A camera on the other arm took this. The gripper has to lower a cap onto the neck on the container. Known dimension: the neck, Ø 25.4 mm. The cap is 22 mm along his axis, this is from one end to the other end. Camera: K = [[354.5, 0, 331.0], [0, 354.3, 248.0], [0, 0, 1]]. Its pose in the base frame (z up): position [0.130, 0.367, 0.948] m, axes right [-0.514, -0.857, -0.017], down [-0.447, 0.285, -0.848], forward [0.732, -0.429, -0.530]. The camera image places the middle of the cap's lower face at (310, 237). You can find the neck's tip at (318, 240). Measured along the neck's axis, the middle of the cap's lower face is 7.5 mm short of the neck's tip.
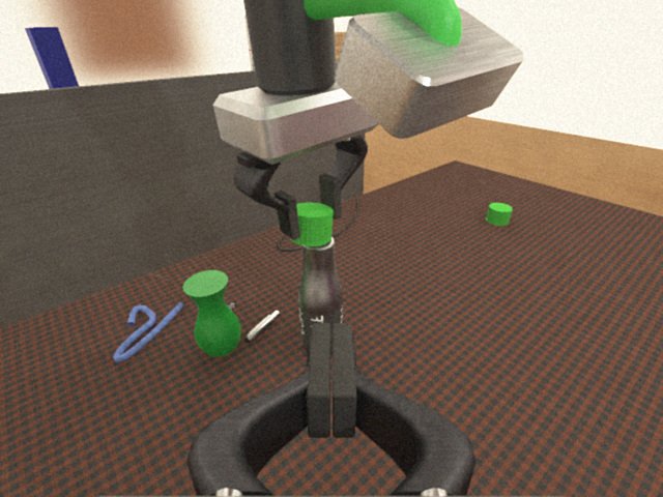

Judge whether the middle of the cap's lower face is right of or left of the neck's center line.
Left
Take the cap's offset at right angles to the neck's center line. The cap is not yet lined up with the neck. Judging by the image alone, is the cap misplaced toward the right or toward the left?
Toward the left
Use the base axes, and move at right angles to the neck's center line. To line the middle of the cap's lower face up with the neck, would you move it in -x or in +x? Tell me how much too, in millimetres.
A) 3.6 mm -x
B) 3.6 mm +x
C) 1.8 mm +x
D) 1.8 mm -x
B
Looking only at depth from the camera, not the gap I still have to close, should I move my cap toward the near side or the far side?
Toward the far side.
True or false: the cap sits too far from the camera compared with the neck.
False
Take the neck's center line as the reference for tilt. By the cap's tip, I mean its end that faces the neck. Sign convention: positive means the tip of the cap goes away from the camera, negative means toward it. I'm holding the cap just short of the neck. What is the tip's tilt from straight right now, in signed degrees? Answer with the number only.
-5
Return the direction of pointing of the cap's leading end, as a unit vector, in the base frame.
[-0.05, 0.11, -0.99]
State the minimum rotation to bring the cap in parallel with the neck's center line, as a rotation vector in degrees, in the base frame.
[-6, -3, 0]
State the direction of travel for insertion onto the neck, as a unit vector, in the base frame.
[0.00, 0.00, -1.00]
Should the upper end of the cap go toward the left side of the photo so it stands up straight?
Yes
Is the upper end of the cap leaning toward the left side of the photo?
No
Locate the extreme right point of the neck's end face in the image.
(333, 240)
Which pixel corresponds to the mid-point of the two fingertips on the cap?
(311, 224)
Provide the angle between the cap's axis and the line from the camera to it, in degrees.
65°
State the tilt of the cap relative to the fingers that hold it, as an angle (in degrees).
11°
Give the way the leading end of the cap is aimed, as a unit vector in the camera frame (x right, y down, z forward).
[-0.05, 0.89, 0.44]
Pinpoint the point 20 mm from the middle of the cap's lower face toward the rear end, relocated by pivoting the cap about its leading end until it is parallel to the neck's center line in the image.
(309, 213)
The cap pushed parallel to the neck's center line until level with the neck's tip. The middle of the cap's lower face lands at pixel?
(311, 245)
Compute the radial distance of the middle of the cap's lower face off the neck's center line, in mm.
8.7 mm
